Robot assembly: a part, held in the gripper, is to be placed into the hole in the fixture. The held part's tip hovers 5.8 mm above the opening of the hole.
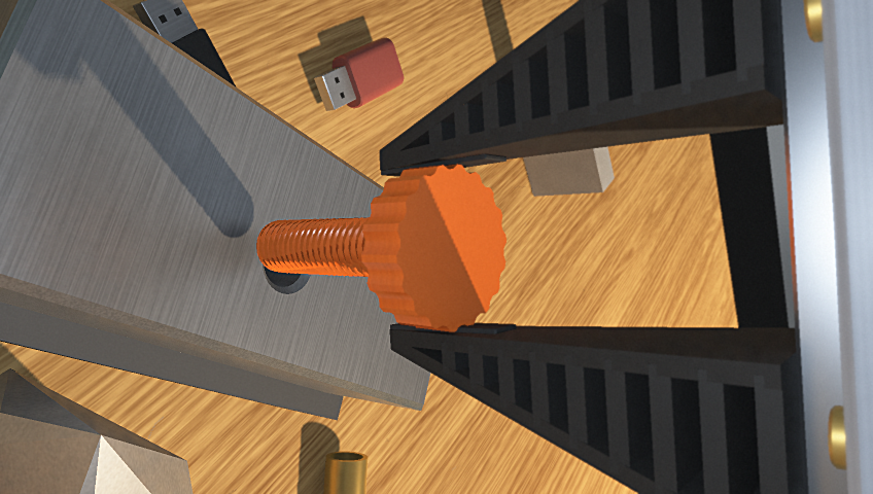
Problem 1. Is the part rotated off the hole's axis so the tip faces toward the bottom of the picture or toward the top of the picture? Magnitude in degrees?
Up, 1°

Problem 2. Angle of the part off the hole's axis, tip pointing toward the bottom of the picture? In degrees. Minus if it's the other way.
-1

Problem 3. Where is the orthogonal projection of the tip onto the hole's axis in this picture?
[307, 261]

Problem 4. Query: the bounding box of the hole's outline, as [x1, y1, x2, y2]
[268, 236, 308, 287]

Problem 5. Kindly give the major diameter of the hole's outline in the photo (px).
51 px

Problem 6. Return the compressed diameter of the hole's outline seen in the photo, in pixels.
40 px

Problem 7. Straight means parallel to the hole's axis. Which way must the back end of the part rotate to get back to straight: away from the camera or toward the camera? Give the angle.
Away from the camera, 5°

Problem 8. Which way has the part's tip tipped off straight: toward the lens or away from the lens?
Away from the lens, by 5°.

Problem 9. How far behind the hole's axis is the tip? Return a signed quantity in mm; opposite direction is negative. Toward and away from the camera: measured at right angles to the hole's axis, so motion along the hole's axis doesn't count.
-7.6

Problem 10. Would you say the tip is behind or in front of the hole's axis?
In front

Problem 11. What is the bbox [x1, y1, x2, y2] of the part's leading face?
[255, 221, 298, 271]

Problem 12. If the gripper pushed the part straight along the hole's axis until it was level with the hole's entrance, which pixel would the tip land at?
[258, 246]

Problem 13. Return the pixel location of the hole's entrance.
[288, 261]

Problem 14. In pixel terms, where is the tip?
[277, 246]

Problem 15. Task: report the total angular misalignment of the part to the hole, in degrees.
5°
